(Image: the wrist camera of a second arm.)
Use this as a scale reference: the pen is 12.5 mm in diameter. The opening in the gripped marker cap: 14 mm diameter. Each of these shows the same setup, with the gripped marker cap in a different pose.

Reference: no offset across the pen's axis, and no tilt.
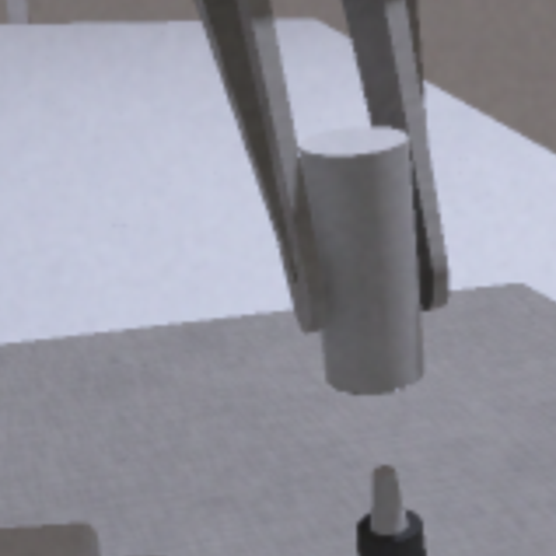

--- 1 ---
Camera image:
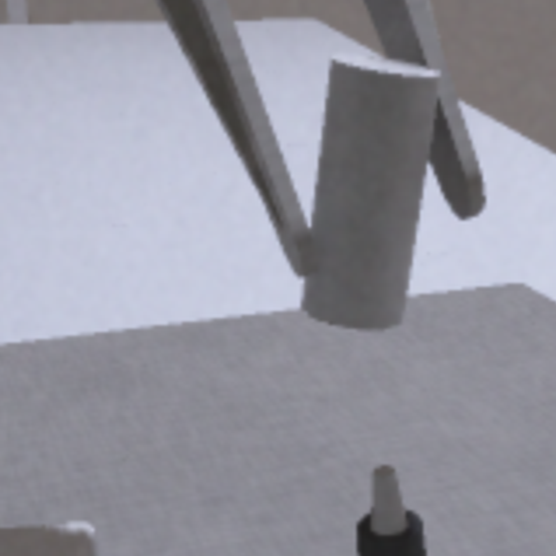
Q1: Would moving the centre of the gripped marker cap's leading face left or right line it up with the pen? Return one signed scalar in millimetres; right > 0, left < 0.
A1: 2.7
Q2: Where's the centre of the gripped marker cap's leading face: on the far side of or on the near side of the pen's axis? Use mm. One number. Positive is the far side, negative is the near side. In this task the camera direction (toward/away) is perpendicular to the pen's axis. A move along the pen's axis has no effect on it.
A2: -1.5
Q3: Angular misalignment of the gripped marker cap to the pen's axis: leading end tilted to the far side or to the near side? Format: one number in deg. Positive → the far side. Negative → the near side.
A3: -4
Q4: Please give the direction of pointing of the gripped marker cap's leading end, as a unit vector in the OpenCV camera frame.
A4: [-0.15, 0.92, 0.36]

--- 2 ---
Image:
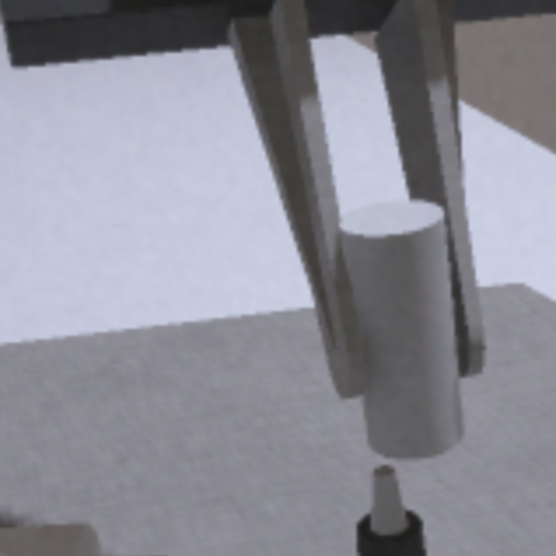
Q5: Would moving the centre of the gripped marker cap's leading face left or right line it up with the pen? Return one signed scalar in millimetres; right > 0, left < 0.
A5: -5.7
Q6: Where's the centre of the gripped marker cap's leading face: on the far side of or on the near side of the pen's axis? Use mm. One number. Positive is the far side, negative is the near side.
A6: 0.5
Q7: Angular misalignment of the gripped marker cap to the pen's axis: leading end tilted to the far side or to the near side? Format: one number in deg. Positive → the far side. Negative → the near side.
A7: 1
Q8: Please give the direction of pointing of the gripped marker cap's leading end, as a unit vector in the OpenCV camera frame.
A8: [0.09, 0.89, 0.45]

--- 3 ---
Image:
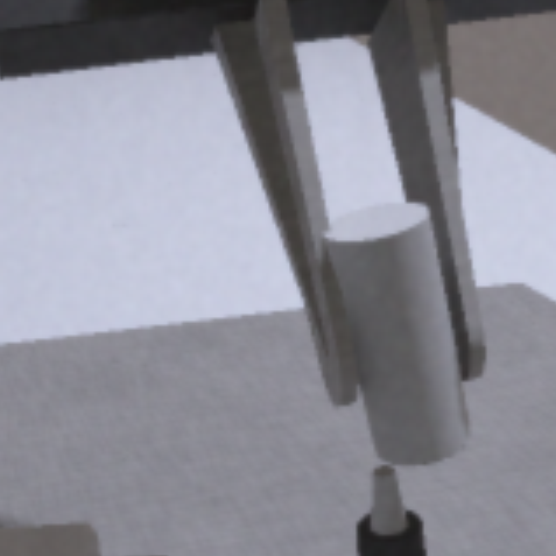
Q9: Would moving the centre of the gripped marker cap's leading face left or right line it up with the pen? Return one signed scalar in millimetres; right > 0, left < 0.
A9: -6.8
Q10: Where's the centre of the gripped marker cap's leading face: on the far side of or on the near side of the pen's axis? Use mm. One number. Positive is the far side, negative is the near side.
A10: -2.8
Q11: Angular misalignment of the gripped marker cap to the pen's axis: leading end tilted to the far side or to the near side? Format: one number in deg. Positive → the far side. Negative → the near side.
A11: 0
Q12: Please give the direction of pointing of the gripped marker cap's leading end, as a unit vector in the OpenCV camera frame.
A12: [0.18, 0.88, 0.44]
